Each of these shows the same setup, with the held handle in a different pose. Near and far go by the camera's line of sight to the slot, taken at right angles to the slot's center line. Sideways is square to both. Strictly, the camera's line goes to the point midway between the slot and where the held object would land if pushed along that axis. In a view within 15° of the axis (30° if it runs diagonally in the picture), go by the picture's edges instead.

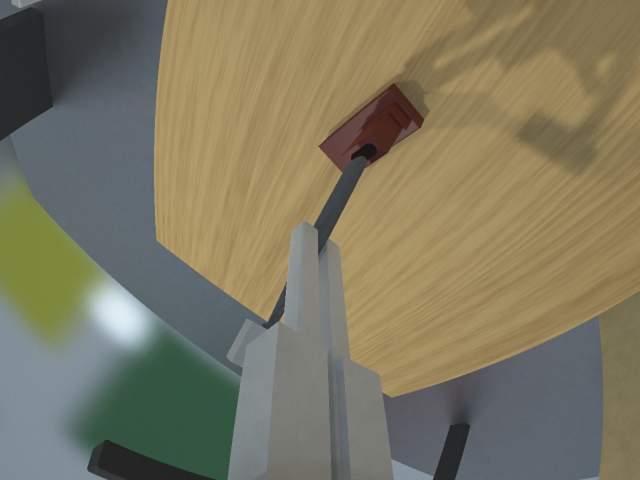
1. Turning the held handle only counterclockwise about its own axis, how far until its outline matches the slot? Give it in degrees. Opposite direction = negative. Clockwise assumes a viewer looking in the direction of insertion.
4
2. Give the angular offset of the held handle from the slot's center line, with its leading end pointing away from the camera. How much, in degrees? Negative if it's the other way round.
-20
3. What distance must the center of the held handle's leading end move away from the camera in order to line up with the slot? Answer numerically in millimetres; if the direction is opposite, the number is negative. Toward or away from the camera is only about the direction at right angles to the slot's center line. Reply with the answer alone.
-2.5

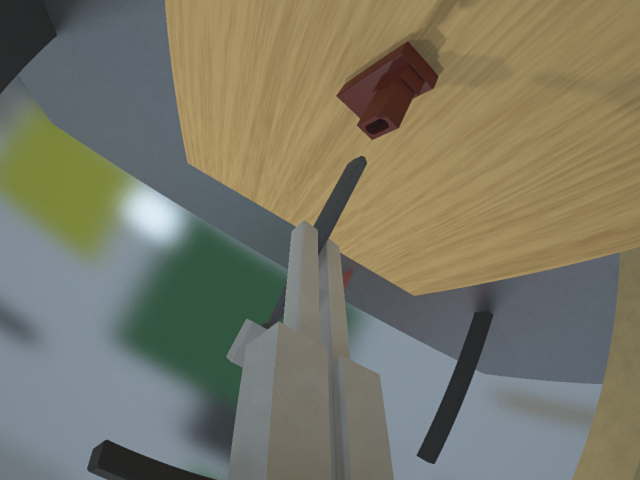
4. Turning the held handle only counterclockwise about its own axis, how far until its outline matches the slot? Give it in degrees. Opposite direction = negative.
0
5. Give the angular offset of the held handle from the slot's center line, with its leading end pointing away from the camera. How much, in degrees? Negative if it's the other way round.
0
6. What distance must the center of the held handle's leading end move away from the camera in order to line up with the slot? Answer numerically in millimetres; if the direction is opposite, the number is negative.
0.0

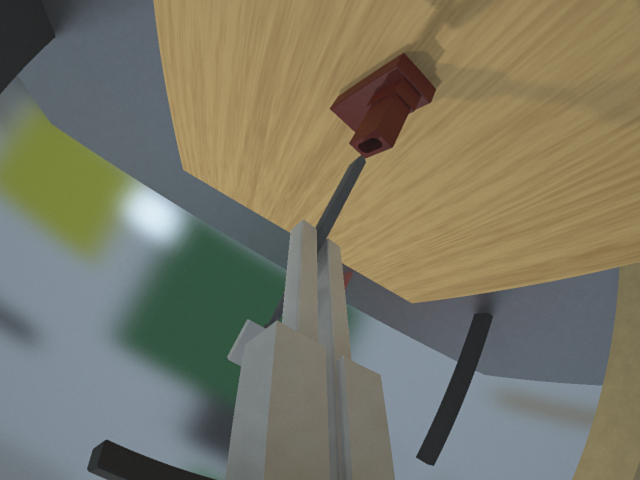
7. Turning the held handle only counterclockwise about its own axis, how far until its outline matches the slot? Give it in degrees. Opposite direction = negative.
-12
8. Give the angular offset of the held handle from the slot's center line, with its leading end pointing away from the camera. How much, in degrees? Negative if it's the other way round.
0
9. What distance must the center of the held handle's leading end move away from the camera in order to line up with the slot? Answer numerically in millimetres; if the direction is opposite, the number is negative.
-0.7

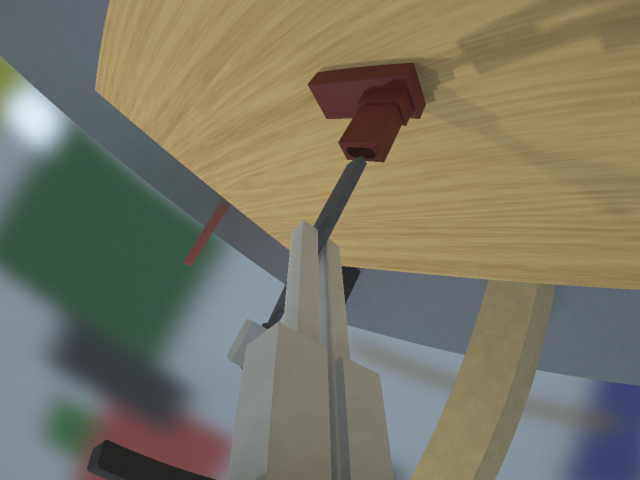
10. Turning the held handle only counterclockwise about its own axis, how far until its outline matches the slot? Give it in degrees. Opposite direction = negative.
-27
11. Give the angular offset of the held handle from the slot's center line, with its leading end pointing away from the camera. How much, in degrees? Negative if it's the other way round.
0
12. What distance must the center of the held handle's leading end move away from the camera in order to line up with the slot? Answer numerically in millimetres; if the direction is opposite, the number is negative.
-2.9

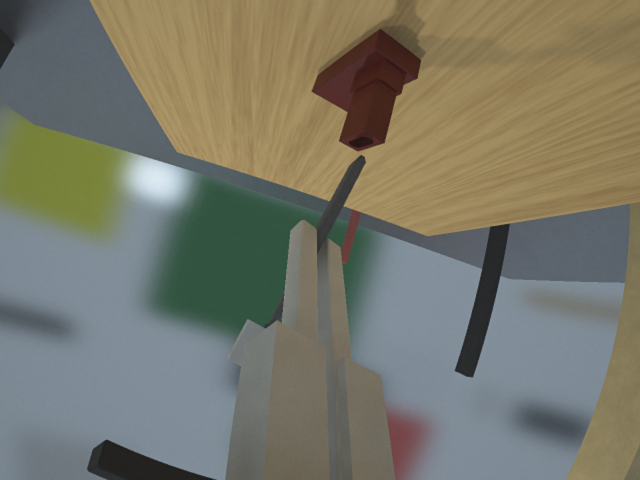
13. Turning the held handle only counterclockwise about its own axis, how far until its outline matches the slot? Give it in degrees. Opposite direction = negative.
-13
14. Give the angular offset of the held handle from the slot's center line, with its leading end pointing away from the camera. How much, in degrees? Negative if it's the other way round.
13
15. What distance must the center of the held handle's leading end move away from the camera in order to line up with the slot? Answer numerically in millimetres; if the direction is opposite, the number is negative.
-5.0

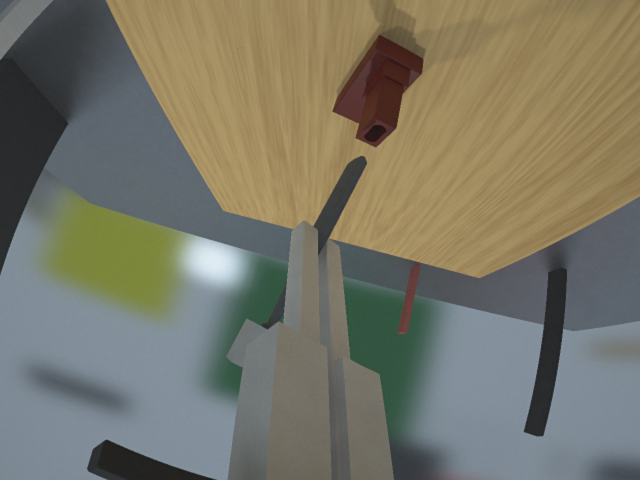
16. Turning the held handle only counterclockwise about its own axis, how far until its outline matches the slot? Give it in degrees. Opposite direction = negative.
15
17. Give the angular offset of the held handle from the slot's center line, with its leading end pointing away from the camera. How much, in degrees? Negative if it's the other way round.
4
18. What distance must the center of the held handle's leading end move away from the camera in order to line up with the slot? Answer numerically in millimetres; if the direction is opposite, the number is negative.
-4.3

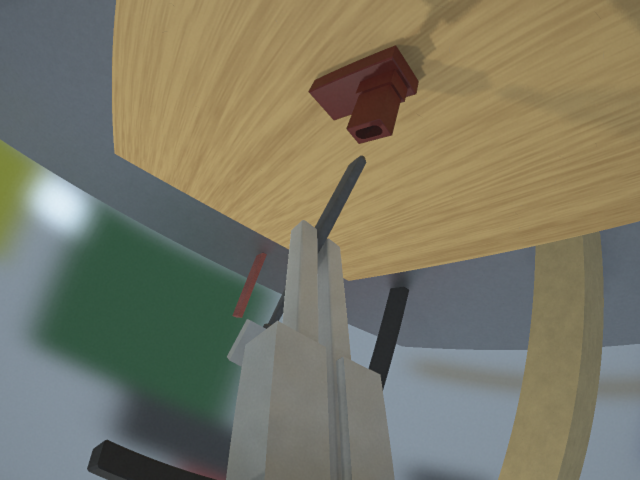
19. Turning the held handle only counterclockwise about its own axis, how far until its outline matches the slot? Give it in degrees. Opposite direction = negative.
-23
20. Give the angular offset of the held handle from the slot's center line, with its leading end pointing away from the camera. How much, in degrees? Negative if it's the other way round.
-3
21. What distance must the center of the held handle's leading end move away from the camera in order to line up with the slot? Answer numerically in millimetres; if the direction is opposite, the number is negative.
0.3

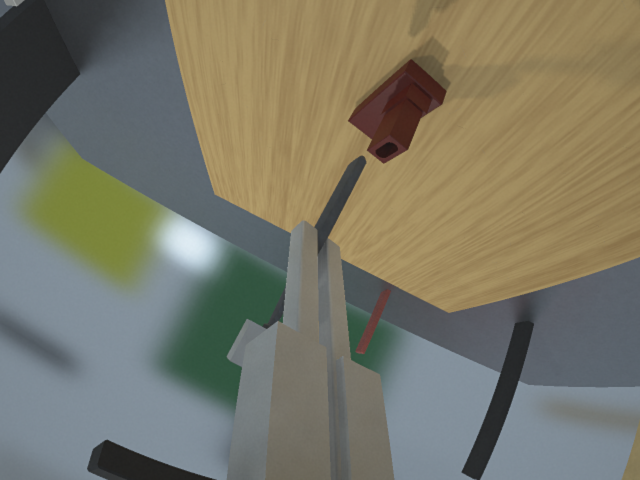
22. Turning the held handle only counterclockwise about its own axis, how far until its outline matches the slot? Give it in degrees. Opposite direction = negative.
1
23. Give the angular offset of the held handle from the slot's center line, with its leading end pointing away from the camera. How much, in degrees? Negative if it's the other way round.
0
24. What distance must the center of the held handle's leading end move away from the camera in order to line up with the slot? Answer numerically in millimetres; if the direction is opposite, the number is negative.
4.2
